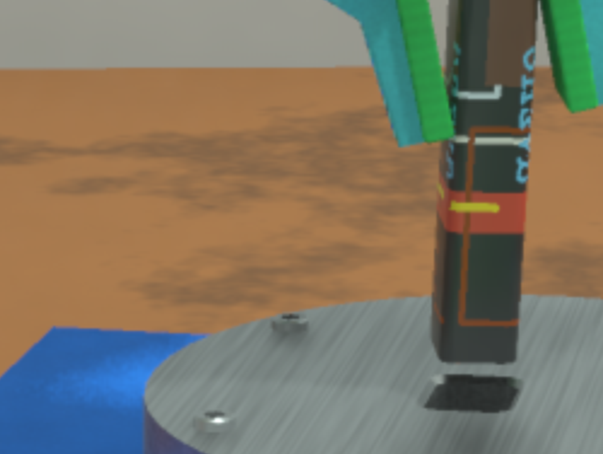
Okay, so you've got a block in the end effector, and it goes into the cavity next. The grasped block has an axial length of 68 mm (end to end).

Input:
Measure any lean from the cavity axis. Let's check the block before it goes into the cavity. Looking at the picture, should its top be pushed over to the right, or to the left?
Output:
Left

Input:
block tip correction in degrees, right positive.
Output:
1.6
